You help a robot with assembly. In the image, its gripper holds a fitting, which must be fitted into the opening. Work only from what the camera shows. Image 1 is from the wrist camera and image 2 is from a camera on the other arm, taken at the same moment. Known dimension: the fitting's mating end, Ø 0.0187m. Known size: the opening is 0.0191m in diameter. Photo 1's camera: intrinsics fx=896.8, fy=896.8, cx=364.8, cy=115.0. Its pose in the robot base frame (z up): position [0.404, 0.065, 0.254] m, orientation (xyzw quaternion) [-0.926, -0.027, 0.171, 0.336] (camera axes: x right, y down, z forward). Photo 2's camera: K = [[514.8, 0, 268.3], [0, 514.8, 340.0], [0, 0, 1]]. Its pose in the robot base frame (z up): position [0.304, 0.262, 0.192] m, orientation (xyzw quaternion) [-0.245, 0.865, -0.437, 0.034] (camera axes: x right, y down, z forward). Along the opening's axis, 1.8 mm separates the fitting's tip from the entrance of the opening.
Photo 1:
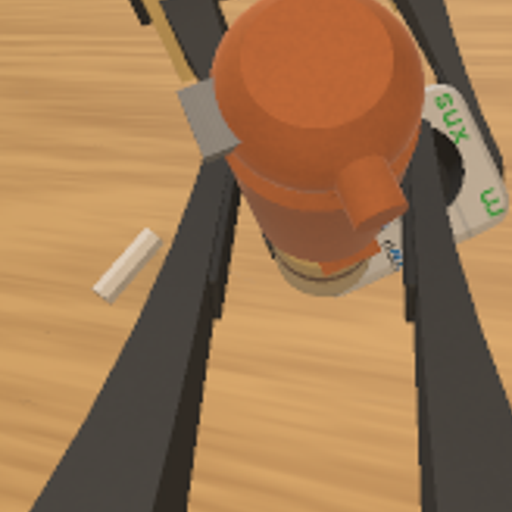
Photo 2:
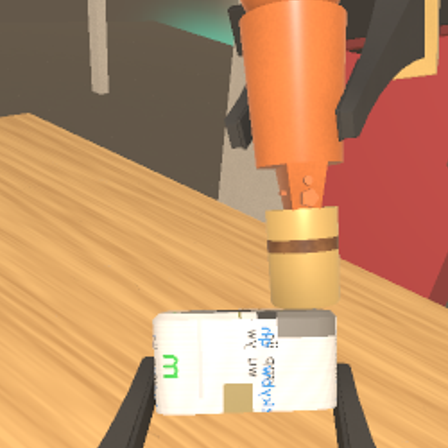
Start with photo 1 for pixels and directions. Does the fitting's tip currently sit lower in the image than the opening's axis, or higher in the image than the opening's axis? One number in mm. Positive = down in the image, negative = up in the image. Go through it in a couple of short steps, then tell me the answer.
Tip at (323, 249), opening at (417, 170)
Gap along the axis ≈ 1.8 mm
Pushed straight in, it lands at (323, 250)
Its miss has a component of 79.7 px down in the image
Scale that way ≈ 5.06 px/mm
Offset = 79.7 / 5.06 = 15.8 mm
=> +15.8

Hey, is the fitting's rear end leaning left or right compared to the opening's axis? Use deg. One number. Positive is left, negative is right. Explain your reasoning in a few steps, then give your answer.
Tip at (323, 249)
50 mm back along its center line: (320, 161)
If it were straight, that would be at (323, 225)
The difference has a component of 4.0 px left
At about 7.12 px/mm, that's 4.0 / 7.12 = 0.6 mm
Its rear end leans asin(0.6 / 50) = 1° that way, so its tip points right
=> +1

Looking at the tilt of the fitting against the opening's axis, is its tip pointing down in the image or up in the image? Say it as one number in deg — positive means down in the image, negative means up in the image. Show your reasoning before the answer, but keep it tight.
Tip at (323, 249)
50 mm back along its center line: (320, 161)
If it were straight, that would be at (323, 225)
The difference has a component of 63.9 px up in the image
At about 7.08 px/mm, that's 63.9 / 7.08 = 9.0 mm
Its rear end leans asin(9.0 / 50) = 10° that way, so its tip points down in the image
=> +10
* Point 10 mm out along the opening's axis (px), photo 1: (422, 162)
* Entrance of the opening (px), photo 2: (218, 311)
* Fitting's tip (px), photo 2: (305, 302)
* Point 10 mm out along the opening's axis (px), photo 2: (217, 271)
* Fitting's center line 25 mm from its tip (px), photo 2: (301, 207)
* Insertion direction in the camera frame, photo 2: [0.02, 1.00, 0.09]
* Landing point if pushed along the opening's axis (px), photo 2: (305, 309)

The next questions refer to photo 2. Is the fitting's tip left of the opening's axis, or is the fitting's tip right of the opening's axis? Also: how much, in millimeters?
22.8 mm right

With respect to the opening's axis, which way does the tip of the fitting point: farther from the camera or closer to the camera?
Farther

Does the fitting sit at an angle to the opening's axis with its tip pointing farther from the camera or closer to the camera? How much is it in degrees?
10° farther
